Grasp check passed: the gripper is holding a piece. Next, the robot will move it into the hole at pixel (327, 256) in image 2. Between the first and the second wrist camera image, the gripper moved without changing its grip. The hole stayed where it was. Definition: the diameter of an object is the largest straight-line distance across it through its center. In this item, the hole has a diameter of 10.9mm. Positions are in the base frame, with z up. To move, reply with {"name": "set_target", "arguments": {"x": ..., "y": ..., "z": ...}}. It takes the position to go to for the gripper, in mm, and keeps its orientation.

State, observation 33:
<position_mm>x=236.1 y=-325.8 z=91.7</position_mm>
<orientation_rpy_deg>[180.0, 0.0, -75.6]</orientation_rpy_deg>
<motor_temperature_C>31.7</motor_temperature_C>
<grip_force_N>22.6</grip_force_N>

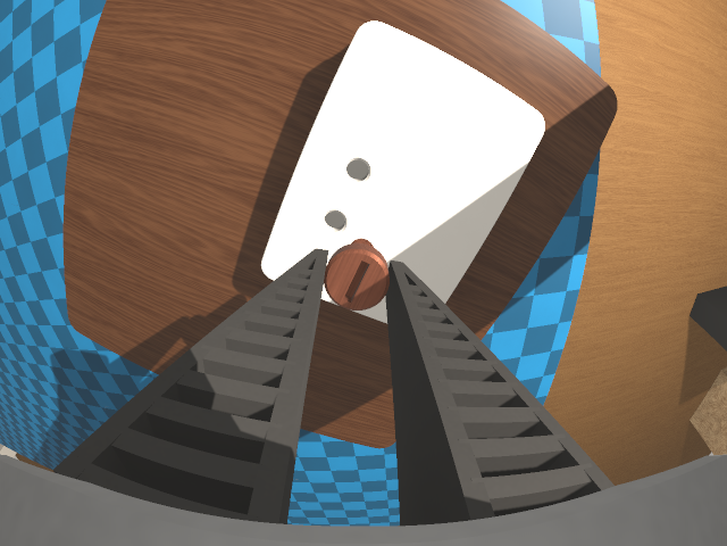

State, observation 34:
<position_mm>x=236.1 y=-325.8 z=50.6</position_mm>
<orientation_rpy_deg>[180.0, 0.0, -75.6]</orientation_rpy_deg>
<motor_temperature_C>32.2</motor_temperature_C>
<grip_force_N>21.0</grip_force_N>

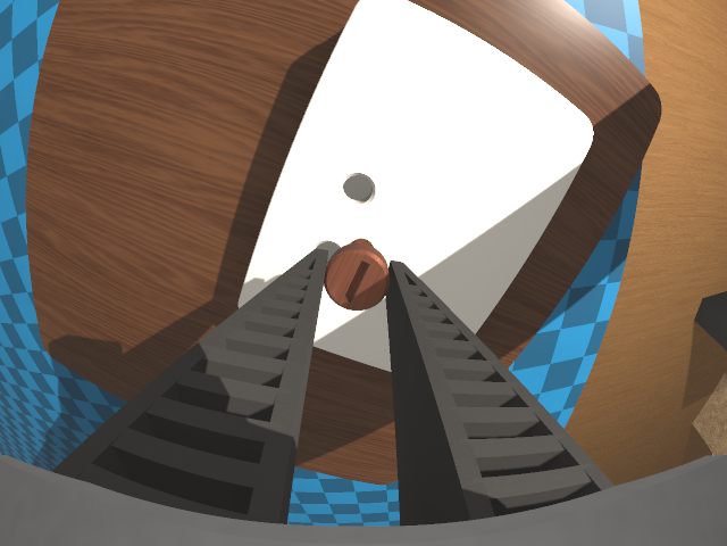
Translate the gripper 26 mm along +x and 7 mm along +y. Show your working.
Now at x=236.1 y=-325.8 z=50.6
Move by x=26.0 y=7.0 z=0.0
x: 236.1 + 26.0 = 262.1
y: -325.8 + 7.0 = -318.8
z: 50.6 + 0.0 = 50.6
Answer: {"name": "set_target", "arguments": {"x": 262.1, "y": -318.8, "z": 50.6}}
